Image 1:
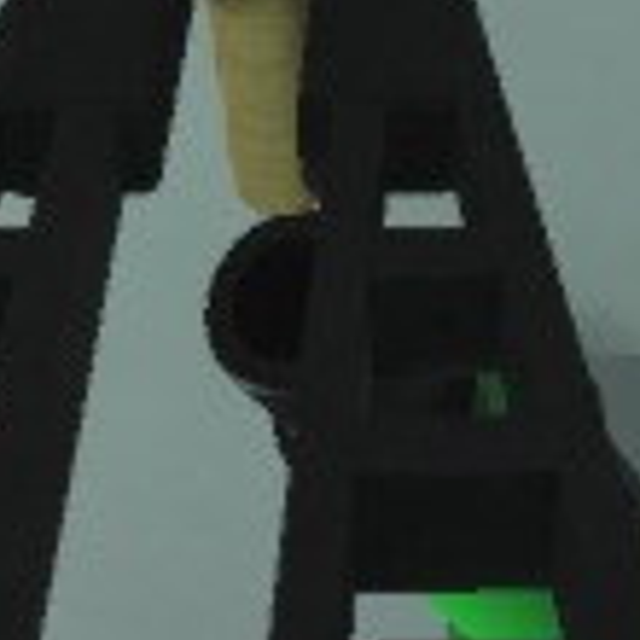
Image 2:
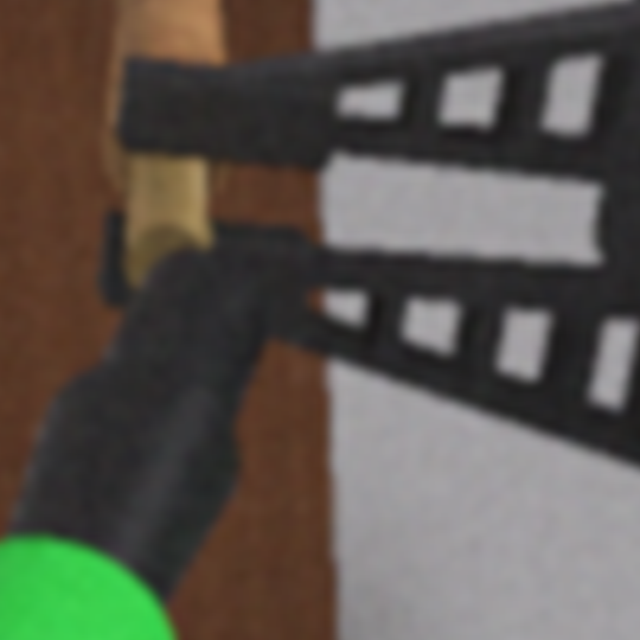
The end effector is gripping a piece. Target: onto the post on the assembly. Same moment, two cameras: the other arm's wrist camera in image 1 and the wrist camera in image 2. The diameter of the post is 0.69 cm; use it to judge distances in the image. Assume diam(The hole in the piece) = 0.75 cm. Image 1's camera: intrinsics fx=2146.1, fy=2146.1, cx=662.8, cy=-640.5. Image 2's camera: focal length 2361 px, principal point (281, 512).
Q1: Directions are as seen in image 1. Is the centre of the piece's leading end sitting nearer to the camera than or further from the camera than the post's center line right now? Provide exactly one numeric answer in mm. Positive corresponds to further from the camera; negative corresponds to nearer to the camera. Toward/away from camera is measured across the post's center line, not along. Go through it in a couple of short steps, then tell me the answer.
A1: Image 1: leading end at (289, 298), post at (287, 163)
Image 2: leading end at (206, 307), post at (167, 264)
Let g be the gap along the axis, d the offset away from image 1's camera, and s the offset to the right in image 1
s ≈ -0.8 mm
In image 1 it looks 8.0 mm out along the axis: 0.53 g - 0.85 d = 8.0
In image 2 it looks 3.2 mm across the axis (right is positive): -0.95 d - 0.32 s = 3.2
Solving: g = 10.1 mm, d = -3.1 mm
So: -3.1

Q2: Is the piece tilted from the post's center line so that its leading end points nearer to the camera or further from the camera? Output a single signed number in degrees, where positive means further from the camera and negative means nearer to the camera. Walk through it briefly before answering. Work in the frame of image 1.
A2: Leading end at (289, 298)
20 mm back along its center line: (365, 382)
If it were straight, that would be at (307, 446)
The difference has a component of 45.4 px further from the camera
At about 14.11 px/mm, that's 45.4 / 14.11 = 3.2 mm
Its back end leans asin(3.2 / 20) = 9° that way, so its leading end points nearer to the camera
So: -9

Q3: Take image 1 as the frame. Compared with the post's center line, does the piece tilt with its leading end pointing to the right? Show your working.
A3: Leading end at (289, 298)
20 mm back along its center line: (365, 382)
If it were straight, that would be at (307, 446)
The difference has a component of 65.8 px to the right
At about 14.65 px/mm, that's 65.8 / 14.65 = 4.5 mm
Its back end leans asin(4.5 / 20) = 13° that way, so its leading end points to the left
So: No
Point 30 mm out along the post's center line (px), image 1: (314, 398)
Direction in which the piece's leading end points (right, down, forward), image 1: [-0.14, -0.63, -0.76]
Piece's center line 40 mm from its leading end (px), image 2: (77, 590)
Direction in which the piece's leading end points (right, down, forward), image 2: [0.19, -0.54, 0.82]
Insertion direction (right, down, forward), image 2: [-0.04, -0.41, 0.91]
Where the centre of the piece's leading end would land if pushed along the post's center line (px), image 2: (204, 266)
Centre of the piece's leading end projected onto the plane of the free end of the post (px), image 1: (279, 211)

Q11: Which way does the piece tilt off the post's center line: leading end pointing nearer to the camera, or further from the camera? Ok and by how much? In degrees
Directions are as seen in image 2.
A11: Nearer, 9°

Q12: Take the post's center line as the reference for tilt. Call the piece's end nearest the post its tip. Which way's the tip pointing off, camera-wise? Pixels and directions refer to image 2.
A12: Toward the camera.
